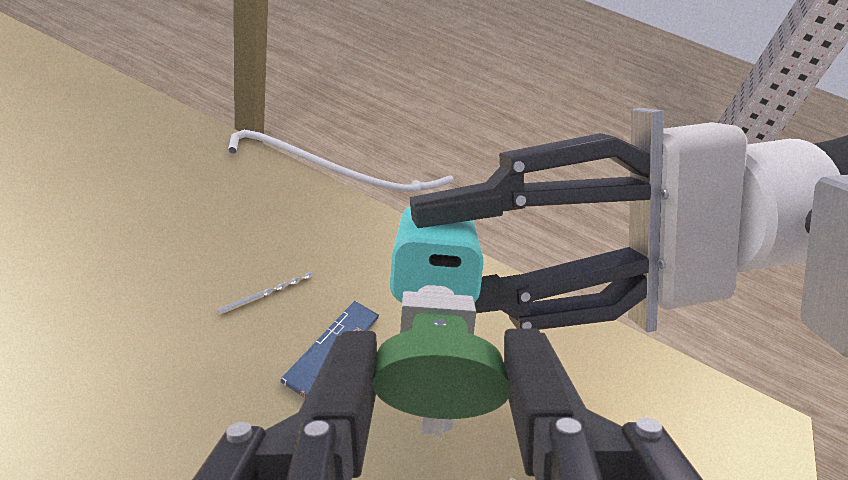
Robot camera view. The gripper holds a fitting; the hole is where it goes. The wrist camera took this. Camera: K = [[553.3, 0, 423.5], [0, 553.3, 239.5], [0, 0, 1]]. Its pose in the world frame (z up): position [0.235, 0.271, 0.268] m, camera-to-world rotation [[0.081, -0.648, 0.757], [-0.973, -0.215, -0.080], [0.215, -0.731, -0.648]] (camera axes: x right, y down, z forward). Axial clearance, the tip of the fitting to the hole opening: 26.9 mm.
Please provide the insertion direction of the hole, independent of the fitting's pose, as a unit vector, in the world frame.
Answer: [0.91, -0.04, -0.41]
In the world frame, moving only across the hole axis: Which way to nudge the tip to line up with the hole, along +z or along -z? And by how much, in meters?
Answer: +z, 0.0027 m
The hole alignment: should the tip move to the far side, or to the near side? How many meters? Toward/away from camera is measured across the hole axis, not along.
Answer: Near side, 0.0019 m
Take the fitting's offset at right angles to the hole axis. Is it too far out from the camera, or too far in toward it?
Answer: Too far out from the camera, 1.9 mm.
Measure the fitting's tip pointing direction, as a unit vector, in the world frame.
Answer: [0.91, -0.01, -0.41]
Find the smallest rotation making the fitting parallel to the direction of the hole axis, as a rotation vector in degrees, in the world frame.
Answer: [-1, 0, -1]
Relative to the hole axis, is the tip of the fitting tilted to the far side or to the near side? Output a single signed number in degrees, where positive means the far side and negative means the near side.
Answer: -1
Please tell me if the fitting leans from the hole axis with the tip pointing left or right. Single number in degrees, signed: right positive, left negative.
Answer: -1
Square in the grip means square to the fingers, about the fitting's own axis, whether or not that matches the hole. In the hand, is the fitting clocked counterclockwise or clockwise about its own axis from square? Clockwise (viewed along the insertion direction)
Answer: Clockwise
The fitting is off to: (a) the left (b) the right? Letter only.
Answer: a
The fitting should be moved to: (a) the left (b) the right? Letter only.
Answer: b
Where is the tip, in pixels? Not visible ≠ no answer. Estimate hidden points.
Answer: (435, 289)
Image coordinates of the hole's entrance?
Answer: (445, 260)
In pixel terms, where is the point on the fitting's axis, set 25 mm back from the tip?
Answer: (437, 318)
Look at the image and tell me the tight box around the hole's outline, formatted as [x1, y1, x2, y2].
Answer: [428, 254, 461, 267]
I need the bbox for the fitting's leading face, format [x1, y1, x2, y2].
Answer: [424, 285, 447, 293]
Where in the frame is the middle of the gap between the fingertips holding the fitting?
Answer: (440, 356)
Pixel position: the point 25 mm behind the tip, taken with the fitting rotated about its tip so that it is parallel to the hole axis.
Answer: (435, 318)
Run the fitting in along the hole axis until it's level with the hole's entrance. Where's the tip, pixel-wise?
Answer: (435, 265)
